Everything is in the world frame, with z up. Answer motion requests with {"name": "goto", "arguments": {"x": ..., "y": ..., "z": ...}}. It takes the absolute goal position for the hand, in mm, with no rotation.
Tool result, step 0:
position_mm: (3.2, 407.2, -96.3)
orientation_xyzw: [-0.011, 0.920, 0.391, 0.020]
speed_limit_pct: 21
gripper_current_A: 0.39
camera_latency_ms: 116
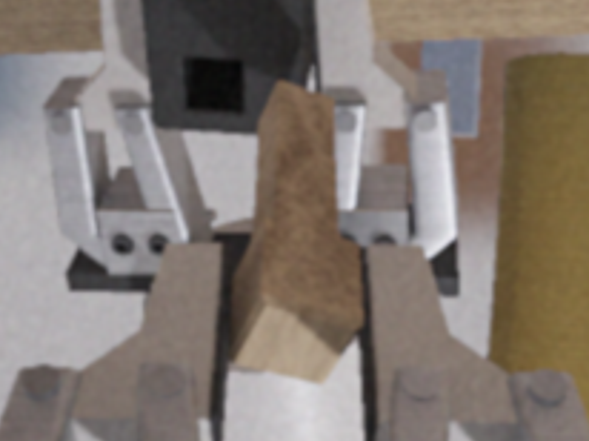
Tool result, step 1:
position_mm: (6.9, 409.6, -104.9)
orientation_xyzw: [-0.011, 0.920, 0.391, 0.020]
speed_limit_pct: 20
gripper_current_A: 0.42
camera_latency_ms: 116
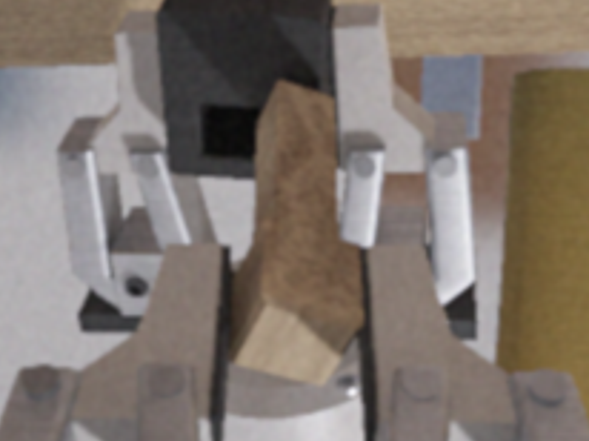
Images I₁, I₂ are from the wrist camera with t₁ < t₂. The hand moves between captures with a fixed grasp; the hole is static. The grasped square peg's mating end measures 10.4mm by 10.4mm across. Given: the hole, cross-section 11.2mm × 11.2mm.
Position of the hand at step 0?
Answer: (3.2, 407.2, -96.3)
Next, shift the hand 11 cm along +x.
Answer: {"name": "goto", "arguments": {"x": 116.9, "y": 409.6, "z": -104.9}}
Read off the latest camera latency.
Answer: 116 ms
